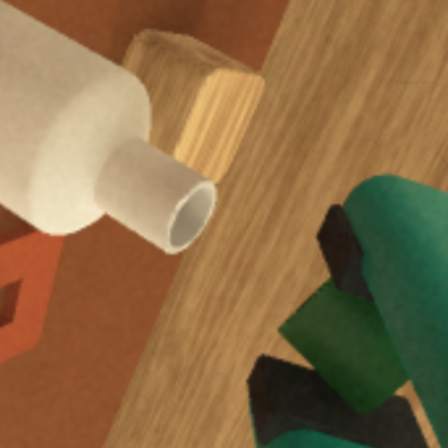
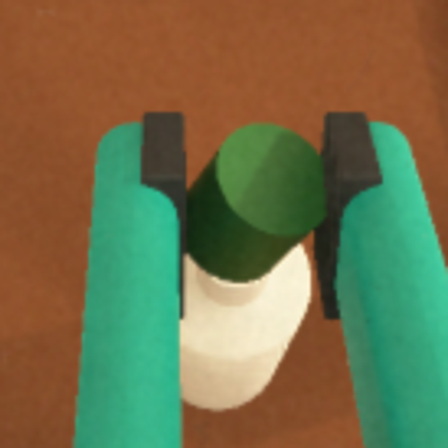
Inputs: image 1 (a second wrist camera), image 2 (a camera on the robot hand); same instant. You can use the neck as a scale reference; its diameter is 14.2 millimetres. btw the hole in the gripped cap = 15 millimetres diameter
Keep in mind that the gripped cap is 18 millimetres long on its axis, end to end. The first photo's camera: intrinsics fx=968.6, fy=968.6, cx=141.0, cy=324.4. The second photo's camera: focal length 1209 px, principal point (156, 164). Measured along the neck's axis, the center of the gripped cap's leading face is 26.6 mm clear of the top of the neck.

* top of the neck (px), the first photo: (191, 217)
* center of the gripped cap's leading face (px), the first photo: (319, 288)
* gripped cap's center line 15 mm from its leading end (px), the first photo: (388, 358)
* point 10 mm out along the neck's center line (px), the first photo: (238, 246)
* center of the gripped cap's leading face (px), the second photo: (229, 229)
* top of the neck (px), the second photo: (237, 249)
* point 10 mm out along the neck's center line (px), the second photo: (240, 235)
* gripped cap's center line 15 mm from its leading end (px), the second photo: (267, 187)
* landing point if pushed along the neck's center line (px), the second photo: (222, 269)
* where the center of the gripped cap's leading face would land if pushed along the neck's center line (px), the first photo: (185, 206)
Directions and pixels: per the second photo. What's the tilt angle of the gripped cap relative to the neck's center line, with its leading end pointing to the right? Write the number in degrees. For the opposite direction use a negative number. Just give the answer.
-19
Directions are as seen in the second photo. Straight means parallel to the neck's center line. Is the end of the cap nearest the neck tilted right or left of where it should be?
left
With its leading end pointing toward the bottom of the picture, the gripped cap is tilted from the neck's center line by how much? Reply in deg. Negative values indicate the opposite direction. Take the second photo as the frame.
+10
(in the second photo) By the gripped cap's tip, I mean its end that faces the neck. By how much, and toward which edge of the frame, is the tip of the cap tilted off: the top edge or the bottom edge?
10° toward the bottom edge
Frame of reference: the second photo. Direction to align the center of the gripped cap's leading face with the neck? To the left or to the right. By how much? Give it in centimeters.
right, 0.27 cm
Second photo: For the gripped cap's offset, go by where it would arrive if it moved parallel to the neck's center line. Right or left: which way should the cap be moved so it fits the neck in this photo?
right
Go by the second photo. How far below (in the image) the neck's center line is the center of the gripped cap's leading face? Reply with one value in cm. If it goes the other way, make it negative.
+0.37
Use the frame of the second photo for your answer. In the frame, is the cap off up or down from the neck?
down
